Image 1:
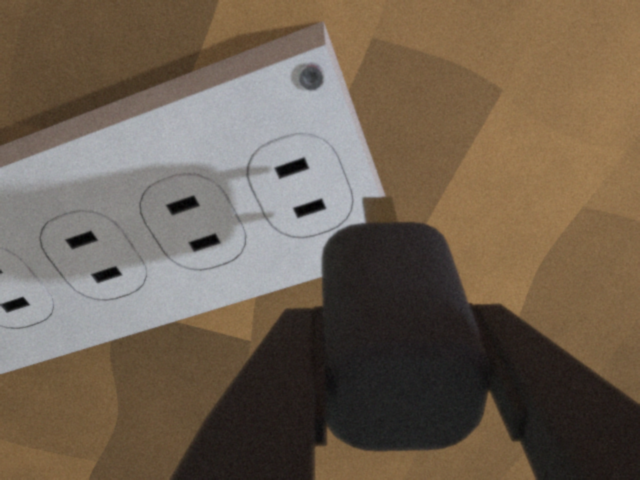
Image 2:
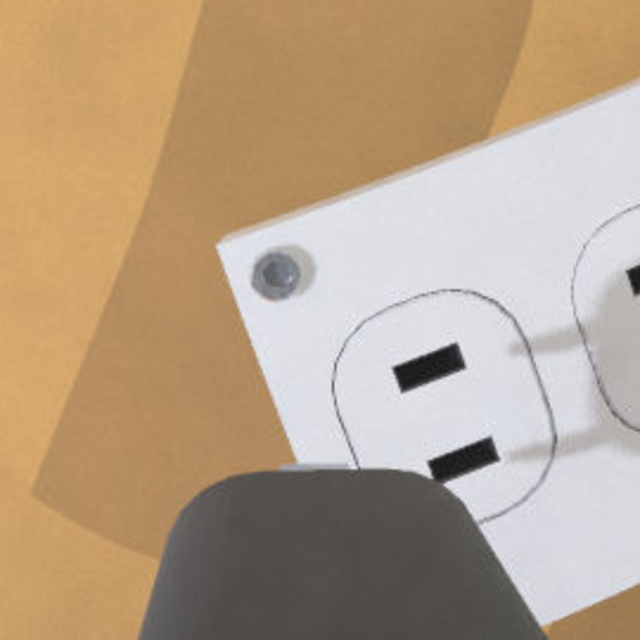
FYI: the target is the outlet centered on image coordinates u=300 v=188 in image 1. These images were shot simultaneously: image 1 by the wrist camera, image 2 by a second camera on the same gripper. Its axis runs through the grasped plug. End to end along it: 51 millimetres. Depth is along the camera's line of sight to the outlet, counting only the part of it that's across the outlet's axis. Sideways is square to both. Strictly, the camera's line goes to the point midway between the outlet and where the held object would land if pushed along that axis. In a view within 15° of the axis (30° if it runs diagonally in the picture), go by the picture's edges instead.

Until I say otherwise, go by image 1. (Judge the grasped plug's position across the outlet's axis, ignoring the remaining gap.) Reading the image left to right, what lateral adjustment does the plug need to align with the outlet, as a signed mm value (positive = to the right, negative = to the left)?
-17.1 mm
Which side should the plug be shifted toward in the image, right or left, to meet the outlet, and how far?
Left, 17.1 mm
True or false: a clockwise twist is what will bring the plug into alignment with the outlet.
False
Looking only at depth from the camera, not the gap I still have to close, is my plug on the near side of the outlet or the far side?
It's on the near side.
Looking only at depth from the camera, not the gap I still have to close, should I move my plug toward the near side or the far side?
Toward the far side.
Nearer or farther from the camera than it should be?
nearer
